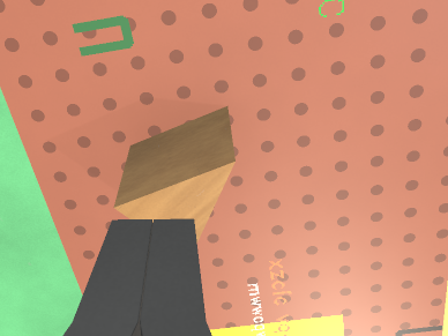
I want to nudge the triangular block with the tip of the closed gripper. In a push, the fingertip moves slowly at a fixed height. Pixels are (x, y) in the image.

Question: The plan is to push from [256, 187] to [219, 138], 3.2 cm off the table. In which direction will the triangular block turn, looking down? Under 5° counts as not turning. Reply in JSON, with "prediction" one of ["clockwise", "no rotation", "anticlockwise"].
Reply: {"prediction": "anticlockwise"}
